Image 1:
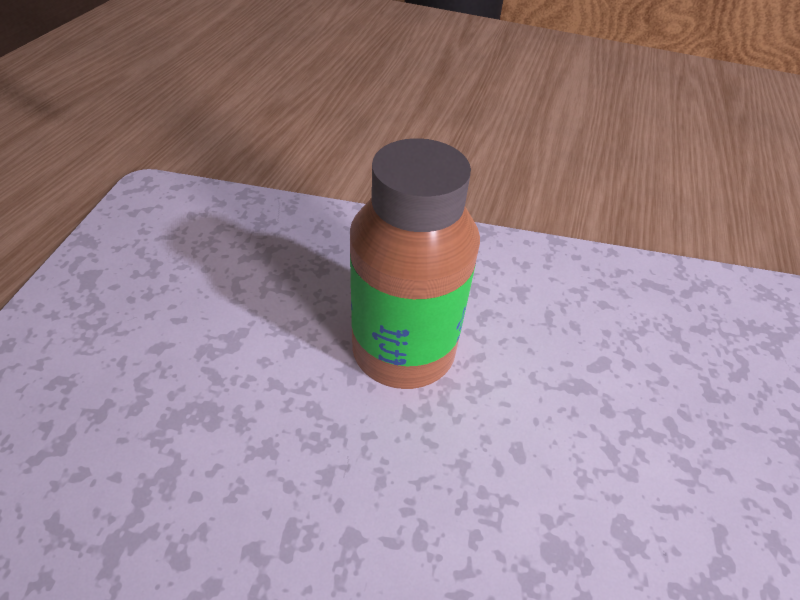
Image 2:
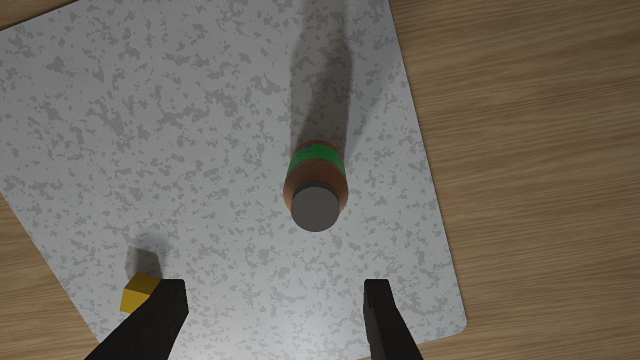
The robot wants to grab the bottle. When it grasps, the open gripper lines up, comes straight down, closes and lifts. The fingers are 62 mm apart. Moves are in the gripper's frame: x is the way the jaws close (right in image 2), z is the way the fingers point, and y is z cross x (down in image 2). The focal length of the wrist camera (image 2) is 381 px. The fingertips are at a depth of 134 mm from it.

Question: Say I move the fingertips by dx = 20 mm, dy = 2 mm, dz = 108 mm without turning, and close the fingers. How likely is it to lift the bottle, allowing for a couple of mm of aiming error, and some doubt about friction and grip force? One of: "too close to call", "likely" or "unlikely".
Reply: likely
